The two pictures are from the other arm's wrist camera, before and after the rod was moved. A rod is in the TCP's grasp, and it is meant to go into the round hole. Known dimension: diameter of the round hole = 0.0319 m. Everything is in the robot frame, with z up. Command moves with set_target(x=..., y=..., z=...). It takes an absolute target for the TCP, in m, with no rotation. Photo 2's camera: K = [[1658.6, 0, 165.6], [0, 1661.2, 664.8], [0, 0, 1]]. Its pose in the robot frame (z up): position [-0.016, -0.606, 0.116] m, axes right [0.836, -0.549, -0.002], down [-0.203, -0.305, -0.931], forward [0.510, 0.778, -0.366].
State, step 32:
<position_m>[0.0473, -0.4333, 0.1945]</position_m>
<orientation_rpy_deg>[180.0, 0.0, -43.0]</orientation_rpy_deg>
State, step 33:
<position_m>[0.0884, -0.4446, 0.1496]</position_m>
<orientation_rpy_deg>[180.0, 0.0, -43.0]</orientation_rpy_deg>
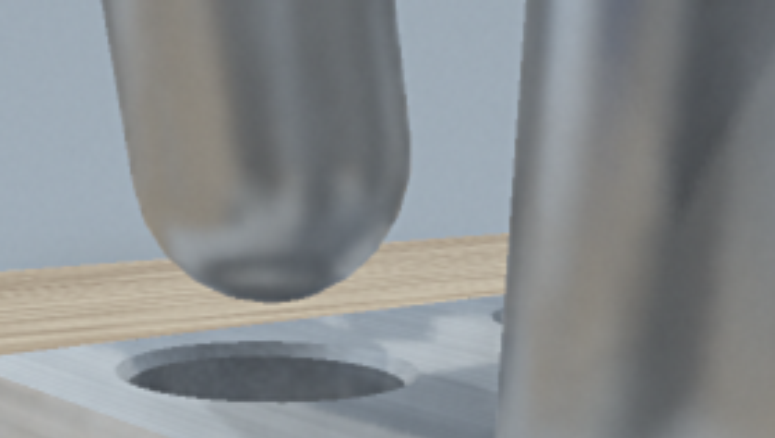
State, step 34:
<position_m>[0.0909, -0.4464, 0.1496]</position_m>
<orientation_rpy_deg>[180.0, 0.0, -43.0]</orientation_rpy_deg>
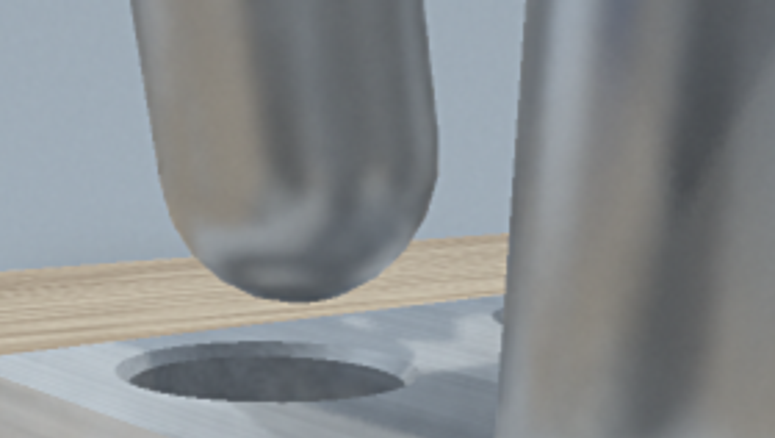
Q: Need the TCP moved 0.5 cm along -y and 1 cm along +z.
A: set_target(x=0.0909, y=-0.4514, z=0.1596)
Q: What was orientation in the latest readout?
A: [180.0, 0.0, -43.0]
